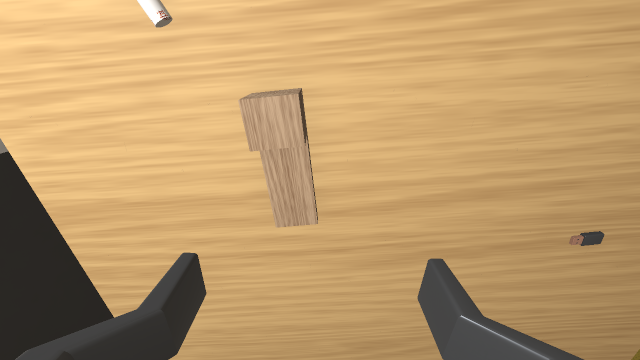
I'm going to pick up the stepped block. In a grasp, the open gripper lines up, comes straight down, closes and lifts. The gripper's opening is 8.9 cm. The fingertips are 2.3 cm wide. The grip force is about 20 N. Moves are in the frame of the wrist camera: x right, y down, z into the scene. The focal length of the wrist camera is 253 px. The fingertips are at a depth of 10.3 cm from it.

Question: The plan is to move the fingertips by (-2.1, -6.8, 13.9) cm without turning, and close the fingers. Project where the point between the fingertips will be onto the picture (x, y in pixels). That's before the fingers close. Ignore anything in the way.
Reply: (294, 149)

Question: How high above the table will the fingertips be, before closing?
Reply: 3.5 cm

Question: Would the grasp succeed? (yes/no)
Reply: yes

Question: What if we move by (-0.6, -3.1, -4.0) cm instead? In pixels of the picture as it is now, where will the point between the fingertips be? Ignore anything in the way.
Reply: (286, 215)

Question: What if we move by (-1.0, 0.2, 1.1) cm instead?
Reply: (291, 272)

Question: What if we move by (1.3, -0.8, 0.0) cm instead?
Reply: (345, 257)

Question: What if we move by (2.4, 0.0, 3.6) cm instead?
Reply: (359, 253)
